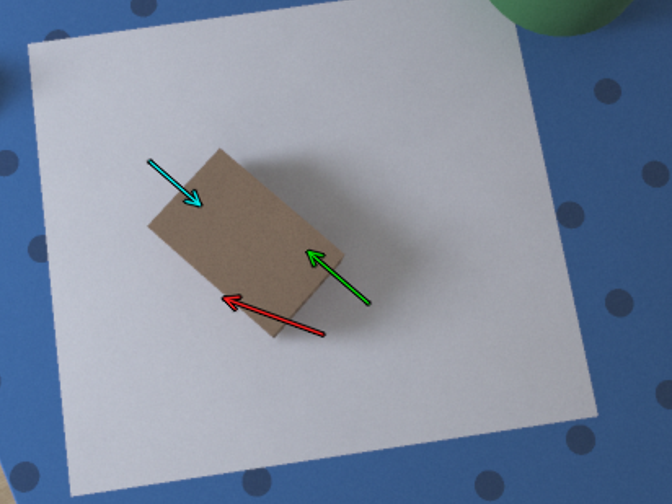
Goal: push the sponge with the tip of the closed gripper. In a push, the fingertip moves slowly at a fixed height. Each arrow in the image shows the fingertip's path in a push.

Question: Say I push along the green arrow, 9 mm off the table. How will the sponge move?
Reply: It slides, and turns counterclockwise by about 15° (seen from above).
